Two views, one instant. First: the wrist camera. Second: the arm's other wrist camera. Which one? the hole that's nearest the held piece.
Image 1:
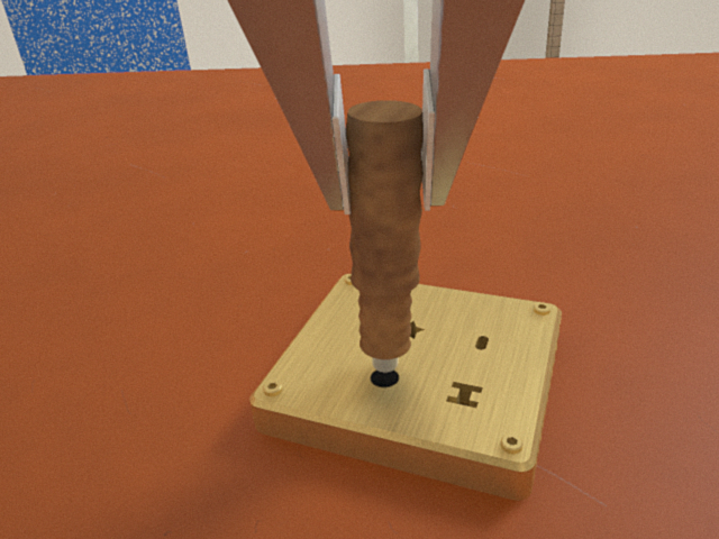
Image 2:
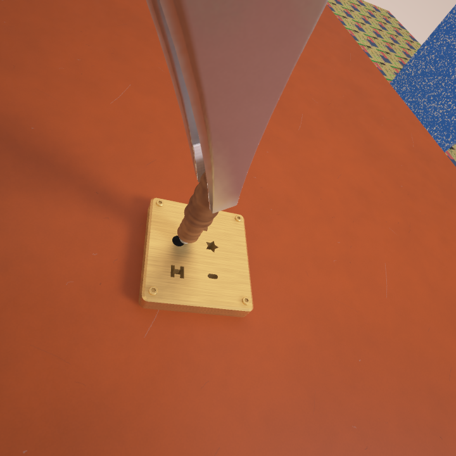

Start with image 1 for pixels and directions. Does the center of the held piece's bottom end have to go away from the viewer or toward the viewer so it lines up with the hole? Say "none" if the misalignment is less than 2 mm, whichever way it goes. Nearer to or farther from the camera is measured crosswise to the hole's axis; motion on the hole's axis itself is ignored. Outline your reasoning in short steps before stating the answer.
Image 1: bottom at (385, 363), hole at (384, 377)
Image 2: bottom at (184, 239), hole at (178, 240)
Let g be the gap along the axis, d the offset away from image 1's camera, and s the offset to the right in image 1
s ≈ 0.3 mm
In image 1 it looks 3.5 mm out along the axis: 0.75 g + 0.66 d = 3.5
In image 2 it looks 2.9 mm across the axis (right is positive): 0.75 d + 0.66 s = 2.9
Solving: g = 1.5 mm, d = 3.6 mm
Answer: toward
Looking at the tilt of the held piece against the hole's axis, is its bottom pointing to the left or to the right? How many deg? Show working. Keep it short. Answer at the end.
Bottom at (385, 363)
50 mm back along its center line: (385, 187)
If it were straight, that would be at (375, 187)
The difference has a component of 9.4 px to the right
At about 4.57 px/mm, that's 9.4 / 4.57 = 2.1 mm
Its top leans asin(2.1 / 50) = 2° that way, so its bottom points to the left
Answer: left, 2 deg
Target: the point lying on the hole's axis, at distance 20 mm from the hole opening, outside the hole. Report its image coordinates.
(381, 314)
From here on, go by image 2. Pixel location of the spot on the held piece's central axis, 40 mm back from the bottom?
(207, 200)
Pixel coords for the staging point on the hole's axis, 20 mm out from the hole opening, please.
(187, 222)
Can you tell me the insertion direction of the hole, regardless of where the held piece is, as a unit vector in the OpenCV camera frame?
[-0.37, 0.55, 0.75]
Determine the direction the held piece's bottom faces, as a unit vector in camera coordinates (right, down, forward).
[-0.38, 0.52, 0.76]
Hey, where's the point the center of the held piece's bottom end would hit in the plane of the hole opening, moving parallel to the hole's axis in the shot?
(184, 240)
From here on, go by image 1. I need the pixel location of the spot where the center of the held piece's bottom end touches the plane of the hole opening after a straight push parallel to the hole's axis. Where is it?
(385, 368)
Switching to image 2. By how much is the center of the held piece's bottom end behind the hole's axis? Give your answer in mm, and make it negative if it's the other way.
2.2
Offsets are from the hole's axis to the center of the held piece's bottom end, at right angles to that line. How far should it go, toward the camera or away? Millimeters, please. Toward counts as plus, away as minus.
+2.2 mm
